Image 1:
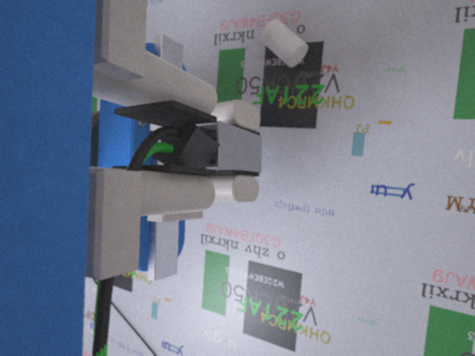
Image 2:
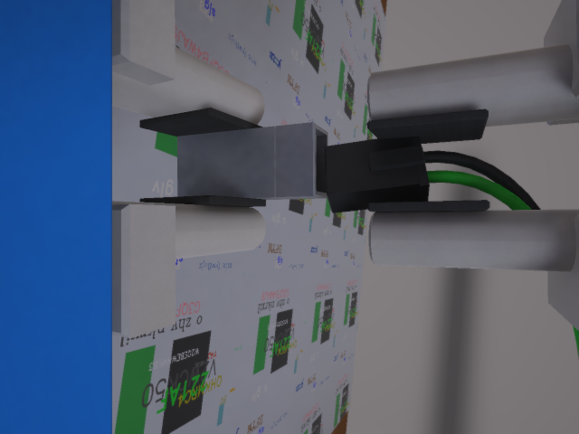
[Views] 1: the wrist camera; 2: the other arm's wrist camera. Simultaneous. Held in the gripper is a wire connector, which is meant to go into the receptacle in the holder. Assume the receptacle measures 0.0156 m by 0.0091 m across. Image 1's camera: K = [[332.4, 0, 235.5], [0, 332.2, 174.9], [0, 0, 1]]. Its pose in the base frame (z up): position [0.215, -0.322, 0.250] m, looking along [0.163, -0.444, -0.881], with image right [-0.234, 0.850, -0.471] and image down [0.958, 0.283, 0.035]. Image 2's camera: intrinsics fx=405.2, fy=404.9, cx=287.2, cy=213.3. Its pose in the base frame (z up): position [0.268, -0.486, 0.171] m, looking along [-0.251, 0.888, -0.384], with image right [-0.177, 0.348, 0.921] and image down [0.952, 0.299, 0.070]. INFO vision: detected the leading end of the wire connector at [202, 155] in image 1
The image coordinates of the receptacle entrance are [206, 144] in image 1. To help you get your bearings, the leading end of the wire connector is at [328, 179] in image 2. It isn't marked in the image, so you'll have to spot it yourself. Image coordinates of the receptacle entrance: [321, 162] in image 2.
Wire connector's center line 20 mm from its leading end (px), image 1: [178, 143]
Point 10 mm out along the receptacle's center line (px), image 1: [191, 140]
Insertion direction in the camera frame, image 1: [0.47, 0.05, 0.88]
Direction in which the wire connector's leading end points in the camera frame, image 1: [0.30, 0.15, 0.94]
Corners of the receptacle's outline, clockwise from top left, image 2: [315, 128], [326, 135], [327, 193], [316, 191]
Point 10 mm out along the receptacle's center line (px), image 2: [360, 159]
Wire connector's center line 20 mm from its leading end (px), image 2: [409, 169]
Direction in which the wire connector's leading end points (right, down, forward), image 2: [-0.97, 0.11, 0.21]
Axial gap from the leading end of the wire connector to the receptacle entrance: 1.8 mm
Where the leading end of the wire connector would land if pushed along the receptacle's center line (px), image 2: [321, 180]
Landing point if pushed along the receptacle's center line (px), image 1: [205, 156]

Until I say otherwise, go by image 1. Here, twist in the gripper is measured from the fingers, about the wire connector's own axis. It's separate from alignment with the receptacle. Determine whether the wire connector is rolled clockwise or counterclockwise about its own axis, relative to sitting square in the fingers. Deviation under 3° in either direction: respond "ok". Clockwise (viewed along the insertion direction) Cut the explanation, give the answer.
Clockwise

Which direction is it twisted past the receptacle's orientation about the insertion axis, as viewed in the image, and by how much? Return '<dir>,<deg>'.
clockwise,29.1

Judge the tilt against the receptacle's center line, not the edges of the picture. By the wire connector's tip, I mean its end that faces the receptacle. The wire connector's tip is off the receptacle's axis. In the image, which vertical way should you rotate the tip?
Up

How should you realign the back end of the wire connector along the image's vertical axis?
Tilt it down

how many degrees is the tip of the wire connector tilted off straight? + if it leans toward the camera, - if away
-9.0°

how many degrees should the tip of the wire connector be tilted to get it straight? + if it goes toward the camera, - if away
+9.0°

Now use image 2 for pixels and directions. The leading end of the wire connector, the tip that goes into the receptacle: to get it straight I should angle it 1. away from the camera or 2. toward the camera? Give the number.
1

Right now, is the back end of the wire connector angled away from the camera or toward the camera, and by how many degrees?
Away from the camera, 11.1 degrees
